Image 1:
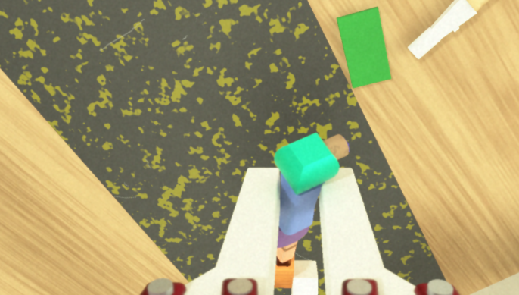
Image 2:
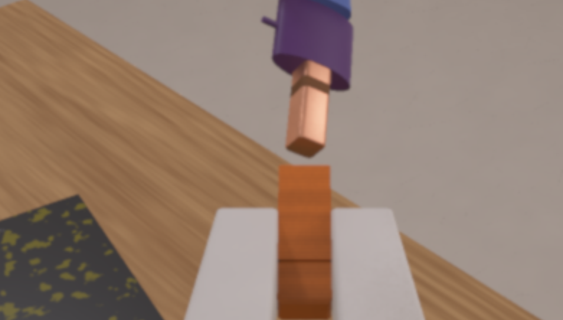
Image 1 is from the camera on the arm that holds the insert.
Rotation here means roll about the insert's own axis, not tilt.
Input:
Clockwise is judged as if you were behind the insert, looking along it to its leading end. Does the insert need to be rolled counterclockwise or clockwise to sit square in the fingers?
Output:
Clockwise
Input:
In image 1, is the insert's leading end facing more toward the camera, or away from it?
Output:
Away
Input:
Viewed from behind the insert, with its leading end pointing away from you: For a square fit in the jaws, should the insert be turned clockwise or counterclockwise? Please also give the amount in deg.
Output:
Clockwise, 32°
